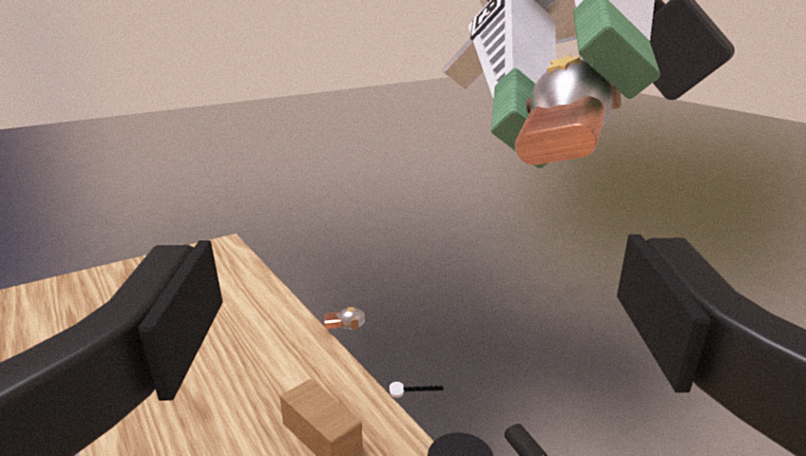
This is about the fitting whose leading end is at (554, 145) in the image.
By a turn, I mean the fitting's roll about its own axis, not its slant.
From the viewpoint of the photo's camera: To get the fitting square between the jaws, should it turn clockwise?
no
